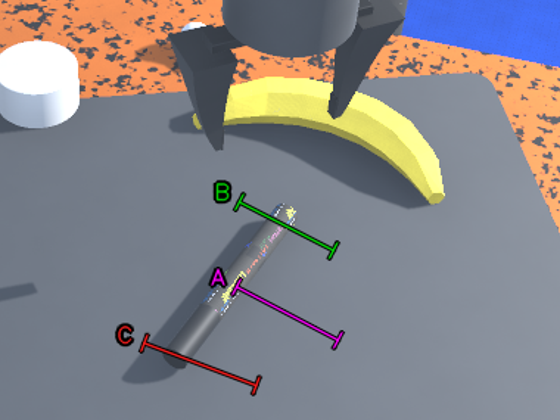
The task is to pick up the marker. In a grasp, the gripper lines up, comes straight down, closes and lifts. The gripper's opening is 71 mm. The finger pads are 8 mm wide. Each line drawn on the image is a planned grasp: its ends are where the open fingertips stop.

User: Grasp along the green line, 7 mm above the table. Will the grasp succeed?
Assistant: Yes.
